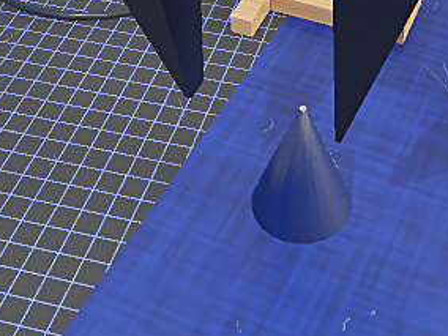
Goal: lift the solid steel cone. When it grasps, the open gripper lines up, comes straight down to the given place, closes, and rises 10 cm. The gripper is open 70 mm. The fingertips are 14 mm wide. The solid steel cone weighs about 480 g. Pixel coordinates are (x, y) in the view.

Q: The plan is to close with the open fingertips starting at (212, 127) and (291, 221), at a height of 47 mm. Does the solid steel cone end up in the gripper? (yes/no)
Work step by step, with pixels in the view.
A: Way in: clear.
Between the pads: nothing. They close 13 mm to the side of it.
Answer: no
